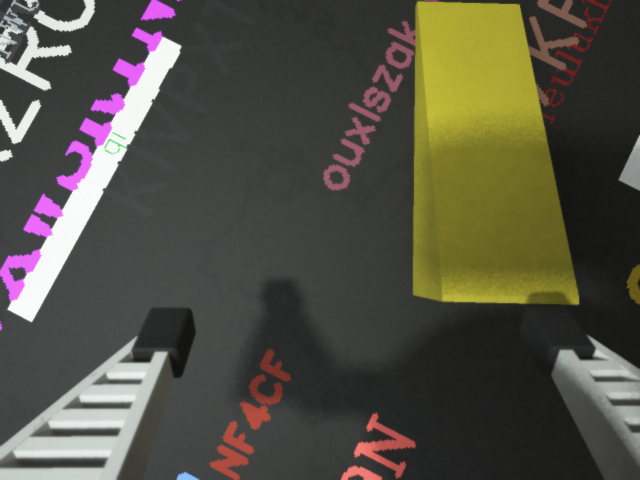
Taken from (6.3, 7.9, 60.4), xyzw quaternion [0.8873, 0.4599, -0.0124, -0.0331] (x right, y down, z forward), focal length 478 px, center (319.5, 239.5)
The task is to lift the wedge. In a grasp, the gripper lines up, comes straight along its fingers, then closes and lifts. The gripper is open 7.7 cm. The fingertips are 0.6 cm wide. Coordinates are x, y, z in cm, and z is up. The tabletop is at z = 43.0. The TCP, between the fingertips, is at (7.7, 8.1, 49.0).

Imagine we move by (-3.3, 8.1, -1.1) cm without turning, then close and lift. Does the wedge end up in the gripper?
No

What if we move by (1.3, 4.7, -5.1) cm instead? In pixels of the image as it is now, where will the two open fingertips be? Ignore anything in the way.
(365, 258) and (587, 257)

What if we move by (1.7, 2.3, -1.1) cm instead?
(319, 319) and (615, 318)

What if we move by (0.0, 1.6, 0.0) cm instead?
(250, 281) and (574, 280)

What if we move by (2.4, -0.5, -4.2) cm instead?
(257, 377) and (497, 376)

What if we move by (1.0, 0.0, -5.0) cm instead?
(248, 330) and (475, 329)

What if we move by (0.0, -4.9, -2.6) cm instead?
(75, 411) and (346, 409)

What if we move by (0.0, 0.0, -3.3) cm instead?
(221, 310) and (475, 309)
